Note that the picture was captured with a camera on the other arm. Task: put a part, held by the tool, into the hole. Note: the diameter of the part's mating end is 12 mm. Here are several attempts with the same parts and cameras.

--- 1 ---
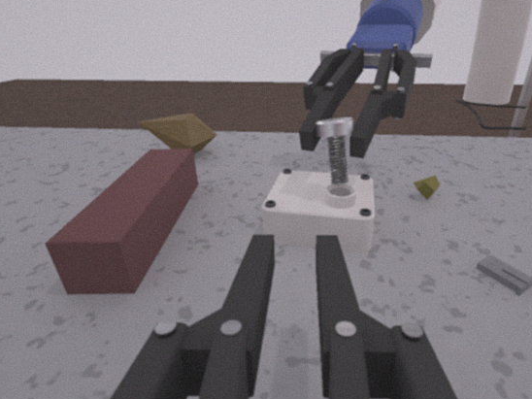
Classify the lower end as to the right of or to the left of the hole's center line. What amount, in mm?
0.9 mm left
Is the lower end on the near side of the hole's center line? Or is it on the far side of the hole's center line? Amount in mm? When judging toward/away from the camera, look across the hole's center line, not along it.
2.2 mm to the far side
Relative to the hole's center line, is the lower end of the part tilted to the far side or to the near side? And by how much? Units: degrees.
11 degrees to the near side
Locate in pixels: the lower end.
(339, 182)
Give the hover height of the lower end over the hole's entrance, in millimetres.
3.7

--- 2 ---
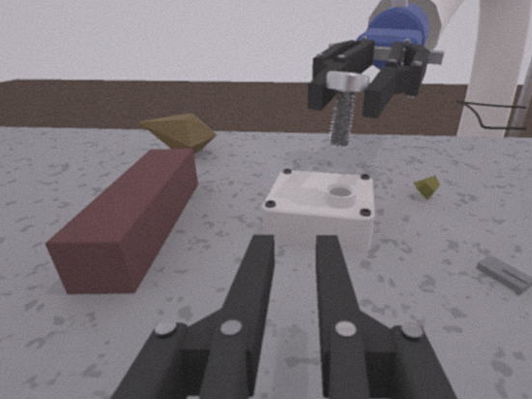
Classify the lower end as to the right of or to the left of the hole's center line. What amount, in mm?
2.8 mm left
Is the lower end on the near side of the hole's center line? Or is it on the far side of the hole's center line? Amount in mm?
4.5 mm to the near side
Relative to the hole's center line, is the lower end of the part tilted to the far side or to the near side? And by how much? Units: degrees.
10 degrees to the near side
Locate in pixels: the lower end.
(338, 145)
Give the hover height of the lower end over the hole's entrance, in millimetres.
30.3

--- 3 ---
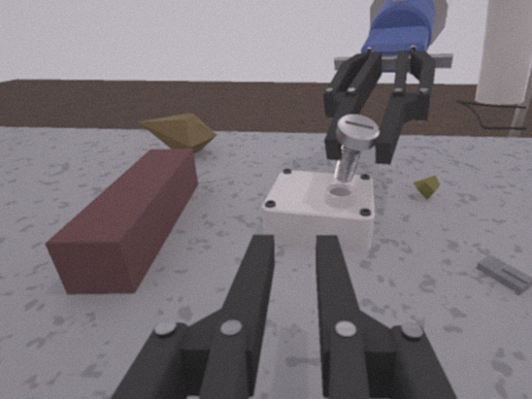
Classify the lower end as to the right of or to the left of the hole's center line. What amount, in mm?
1.2 mm right
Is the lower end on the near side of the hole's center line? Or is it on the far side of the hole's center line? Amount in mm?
4.4 mm to the far side
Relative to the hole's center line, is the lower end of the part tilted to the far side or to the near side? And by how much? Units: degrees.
17 degrees to the far side
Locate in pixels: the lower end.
(343, 176)
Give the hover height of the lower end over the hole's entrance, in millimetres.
6.8

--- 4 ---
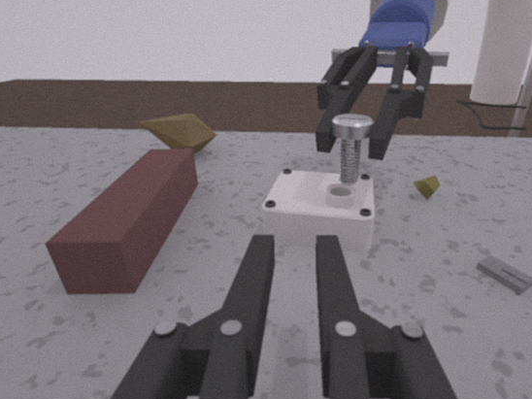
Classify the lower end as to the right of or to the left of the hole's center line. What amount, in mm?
4.4 mm right
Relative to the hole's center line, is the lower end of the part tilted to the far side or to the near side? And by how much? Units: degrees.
0 degrees
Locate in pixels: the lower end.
(348, 181)
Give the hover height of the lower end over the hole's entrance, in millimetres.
6.0

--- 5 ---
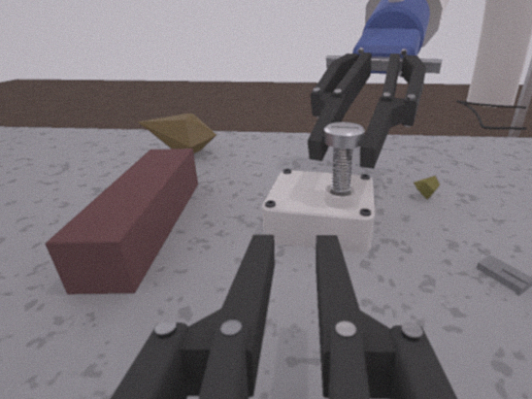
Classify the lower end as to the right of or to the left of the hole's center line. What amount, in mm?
0.0 mm
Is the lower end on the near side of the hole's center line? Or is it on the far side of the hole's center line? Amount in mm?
0.0 mm
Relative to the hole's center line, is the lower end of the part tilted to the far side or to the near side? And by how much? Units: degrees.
0 degrees
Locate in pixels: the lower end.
(340, 188)
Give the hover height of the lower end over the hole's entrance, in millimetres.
0.9

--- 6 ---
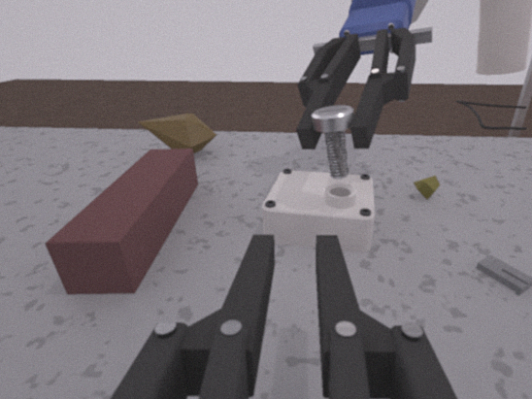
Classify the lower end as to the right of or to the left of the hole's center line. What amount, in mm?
1.2 mm left
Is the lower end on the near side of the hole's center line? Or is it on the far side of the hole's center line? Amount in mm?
4.4 mm to the near side
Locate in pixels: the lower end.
(339, 175)
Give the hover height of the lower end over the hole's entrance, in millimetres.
12.0

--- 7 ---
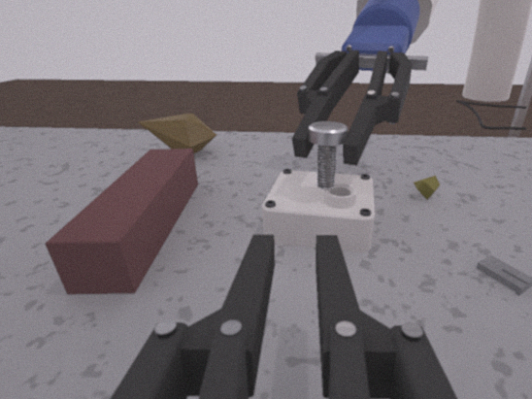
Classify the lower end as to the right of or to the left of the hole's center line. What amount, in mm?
9.6 mm left
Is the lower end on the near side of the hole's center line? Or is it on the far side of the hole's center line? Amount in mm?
3.4 mm to the far side
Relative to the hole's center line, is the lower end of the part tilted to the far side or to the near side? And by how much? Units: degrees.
2 degrees to the near side
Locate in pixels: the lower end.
(325, 186)
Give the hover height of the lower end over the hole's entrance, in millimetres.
0.3

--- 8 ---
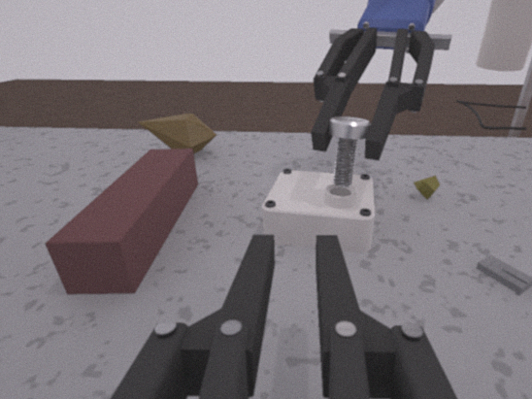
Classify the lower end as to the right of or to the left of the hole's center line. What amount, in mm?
0.7 mm right
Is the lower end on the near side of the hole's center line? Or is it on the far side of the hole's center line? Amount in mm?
2.8 mm to the near side
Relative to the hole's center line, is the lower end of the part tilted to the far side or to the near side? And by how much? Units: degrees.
7 degrees to the near side
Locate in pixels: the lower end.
(342, 184)
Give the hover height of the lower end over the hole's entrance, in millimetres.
5.3
